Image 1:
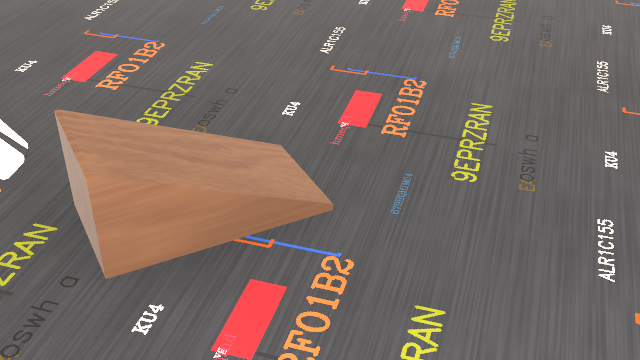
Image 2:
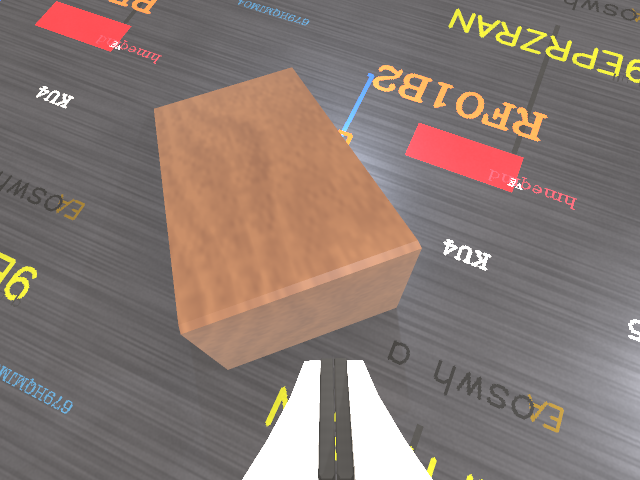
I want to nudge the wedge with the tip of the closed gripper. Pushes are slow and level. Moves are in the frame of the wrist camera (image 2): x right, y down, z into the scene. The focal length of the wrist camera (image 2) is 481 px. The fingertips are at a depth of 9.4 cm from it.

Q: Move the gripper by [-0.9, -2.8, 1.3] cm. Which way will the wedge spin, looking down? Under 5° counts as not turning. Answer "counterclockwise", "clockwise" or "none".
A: none
